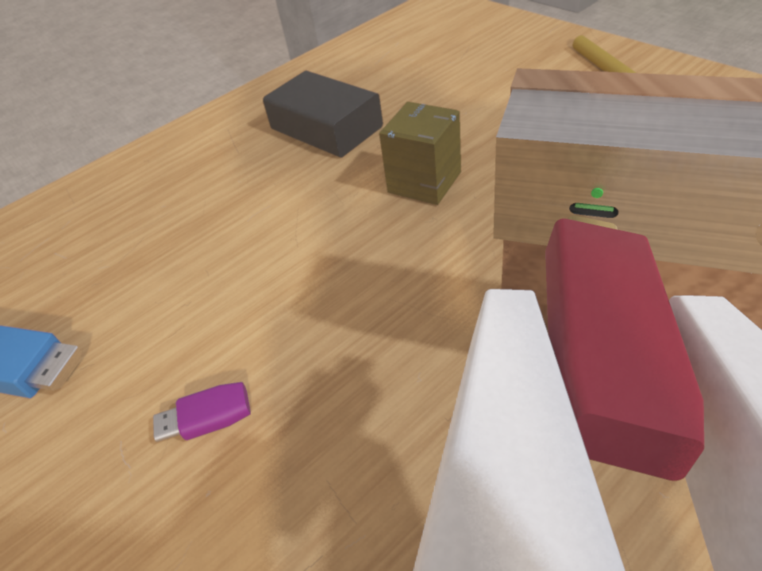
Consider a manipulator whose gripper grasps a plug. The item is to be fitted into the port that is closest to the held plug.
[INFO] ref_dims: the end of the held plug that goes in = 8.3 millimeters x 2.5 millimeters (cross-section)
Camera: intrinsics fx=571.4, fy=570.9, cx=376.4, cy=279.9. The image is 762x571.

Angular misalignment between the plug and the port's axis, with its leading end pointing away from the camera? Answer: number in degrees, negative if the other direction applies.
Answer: 15
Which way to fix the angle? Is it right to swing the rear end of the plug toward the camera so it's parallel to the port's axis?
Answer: No
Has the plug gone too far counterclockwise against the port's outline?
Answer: No
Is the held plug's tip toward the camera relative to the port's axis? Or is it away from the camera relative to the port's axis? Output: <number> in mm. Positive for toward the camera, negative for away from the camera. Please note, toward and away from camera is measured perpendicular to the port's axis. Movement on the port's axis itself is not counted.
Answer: 4.9
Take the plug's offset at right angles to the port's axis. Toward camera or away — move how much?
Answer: 4.9 mm away from the camera.
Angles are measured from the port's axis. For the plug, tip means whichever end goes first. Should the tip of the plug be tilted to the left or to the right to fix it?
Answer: The tip should be tilted to the right.
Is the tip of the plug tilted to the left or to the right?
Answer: The tip is tilted to the left.
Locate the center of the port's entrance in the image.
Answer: (593, 210)
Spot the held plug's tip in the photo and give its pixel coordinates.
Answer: (591, 225)
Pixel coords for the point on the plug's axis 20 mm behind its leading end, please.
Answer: (603, 290)
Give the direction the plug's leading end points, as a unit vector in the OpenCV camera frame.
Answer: [0.22, -0.53, 0.82]
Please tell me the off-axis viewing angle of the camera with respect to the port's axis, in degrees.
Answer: 40
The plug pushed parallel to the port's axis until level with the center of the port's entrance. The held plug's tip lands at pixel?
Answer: (596, 189)
